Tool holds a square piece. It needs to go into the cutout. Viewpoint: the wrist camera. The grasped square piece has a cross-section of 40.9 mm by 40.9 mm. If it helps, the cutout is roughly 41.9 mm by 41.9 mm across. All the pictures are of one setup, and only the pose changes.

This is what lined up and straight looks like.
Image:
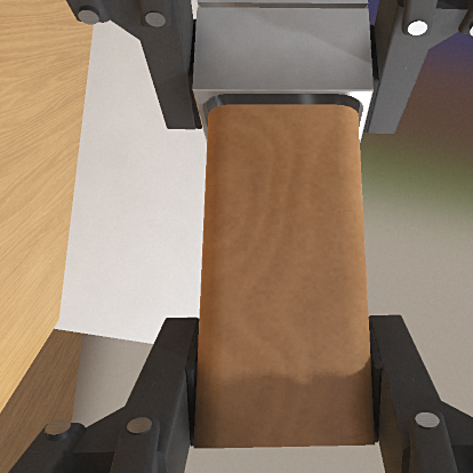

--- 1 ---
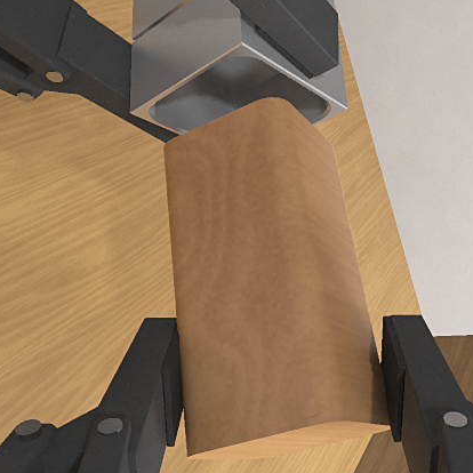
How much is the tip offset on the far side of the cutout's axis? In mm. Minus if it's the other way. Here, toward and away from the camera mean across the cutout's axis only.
1.9

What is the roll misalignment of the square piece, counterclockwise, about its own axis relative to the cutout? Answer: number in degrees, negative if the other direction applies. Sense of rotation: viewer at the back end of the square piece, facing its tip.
-13

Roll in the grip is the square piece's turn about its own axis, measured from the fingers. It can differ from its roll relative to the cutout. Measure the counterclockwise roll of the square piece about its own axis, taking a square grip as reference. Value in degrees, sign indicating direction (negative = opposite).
29

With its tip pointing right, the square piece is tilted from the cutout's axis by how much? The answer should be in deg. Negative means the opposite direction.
-4

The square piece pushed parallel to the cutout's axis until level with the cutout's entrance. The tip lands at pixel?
[249, 114]

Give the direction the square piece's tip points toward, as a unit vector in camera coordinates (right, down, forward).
[-0.17, -0.88, 0.44]

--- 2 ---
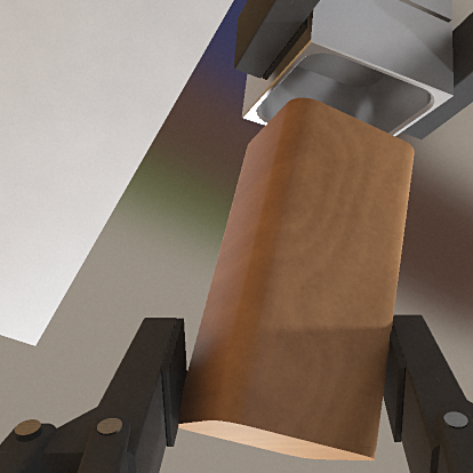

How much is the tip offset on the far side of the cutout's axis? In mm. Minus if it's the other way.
3.4

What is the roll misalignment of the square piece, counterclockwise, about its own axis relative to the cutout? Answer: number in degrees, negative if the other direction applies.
1

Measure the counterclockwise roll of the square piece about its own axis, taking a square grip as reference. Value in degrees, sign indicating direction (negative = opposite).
-25

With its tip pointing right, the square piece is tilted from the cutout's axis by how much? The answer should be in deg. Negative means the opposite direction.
6

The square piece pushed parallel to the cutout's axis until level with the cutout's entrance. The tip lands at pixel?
[330, 113]

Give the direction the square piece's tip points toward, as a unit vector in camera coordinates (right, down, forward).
[0.18, -0.88, 0.44]

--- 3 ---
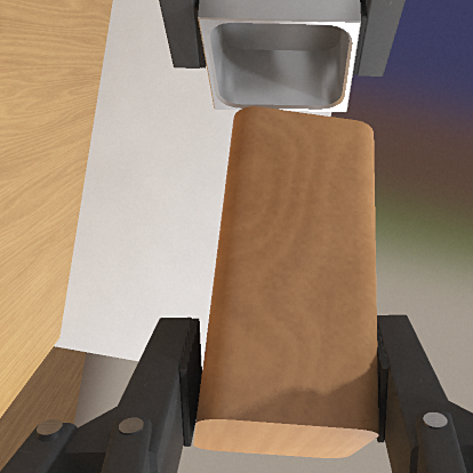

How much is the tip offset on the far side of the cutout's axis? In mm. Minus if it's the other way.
4.0

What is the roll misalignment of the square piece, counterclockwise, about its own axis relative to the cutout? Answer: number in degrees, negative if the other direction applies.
-8

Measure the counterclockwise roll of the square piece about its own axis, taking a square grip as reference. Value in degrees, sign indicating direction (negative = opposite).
-8

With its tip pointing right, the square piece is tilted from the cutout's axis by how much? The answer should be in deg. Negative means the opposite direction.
3

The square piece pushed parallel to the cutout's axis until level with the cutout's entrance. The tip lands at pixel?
[297, 78]

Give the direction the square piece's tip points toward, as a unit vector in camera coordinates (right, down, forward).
[0.04, -0.86, 0.51]
